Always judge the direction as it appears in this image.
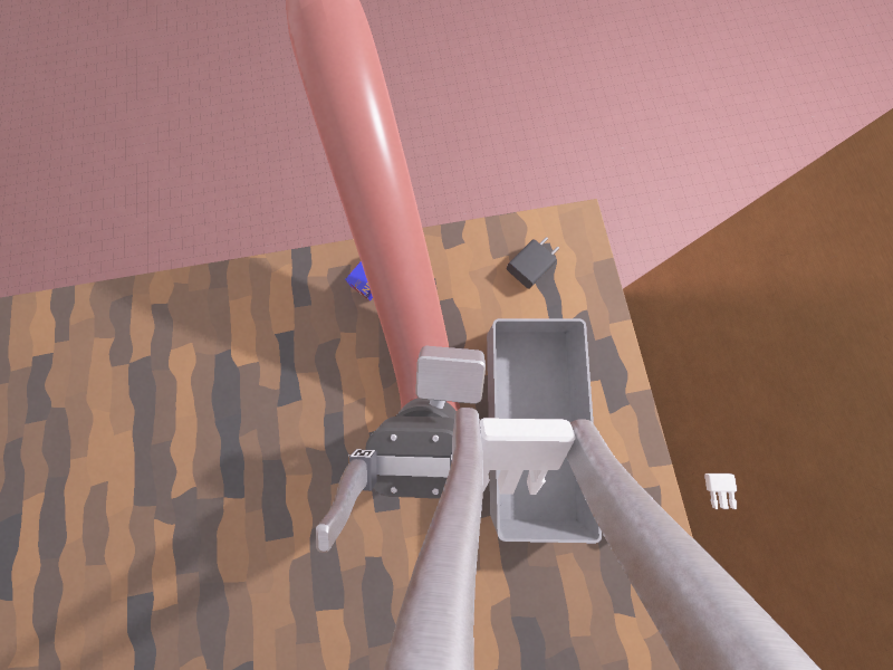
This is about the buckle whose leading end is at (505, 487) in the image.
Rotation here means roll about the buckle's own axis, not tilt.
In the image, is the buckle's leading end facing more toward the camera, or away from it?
away

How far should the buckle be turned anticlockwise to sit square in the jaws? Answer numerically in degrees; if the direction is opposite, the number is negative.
-6.4
